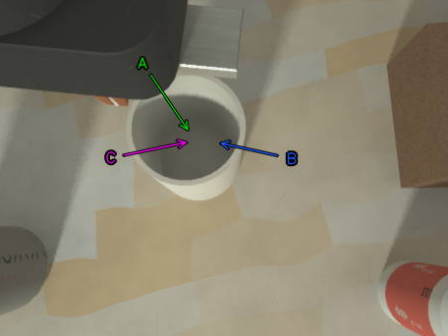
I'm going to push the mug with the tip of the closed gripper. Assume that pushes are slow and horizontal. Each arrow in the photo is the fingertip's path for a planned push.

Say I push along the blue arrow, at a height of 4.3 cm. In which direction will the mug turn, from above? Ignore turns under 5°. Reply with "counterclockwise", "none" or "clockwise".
none
